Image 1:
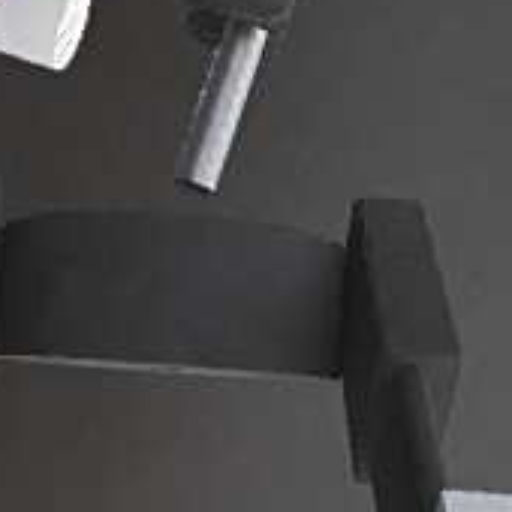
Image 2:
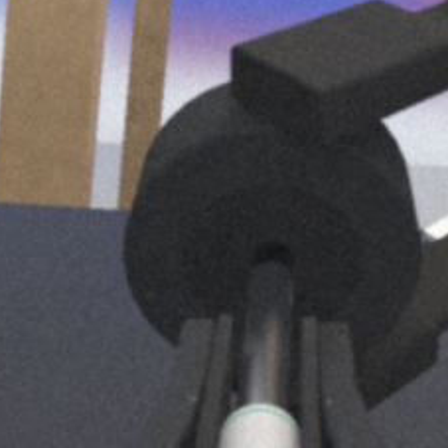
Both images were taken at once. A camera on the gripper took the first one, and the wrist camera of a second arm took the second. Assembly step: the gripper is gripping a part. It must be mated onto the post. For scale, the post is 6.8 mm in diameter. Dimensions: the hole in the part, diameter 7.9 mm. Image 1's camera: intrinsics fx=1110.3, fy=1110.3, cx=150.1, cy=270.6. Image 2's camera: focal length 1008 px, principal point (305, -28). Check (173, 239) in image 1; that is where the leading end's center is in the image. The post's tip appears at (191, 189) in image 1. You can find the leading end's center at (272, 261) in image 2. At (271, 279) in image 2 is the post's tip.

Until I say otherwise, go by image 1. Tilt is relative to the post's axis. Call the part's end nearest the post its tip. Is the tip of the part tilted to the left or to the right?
The tip is tilted to the left.

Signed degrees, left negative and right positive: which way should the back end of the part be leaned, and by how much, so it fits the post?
-15°
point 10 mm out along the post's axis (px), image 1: (170, 250)
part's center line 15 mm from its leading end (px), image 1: (166, 337)
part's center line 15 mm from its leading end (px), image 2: (274, 212)
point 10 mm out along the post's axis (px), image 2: (273, 256)
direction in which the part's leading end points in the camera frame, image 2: [0.01, 0.34, -0.94]
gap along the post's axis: 8.3 mm
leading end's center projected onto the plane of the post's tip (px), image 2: (271, 280)
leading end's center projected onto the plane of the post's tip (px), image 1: (191, 189)

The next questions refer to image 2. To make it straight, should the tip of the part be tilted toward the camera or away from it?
The tip should be tilted 15° toward the camera.

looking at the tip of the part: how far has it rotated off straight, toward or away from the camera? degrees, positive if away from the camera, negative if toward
+15°

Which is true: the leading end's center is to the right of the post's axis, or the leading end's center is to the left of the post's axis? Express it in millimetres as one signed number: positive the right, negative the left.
0.0

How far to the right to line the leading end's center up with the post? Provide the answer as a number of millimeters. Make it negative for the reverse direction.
0.0
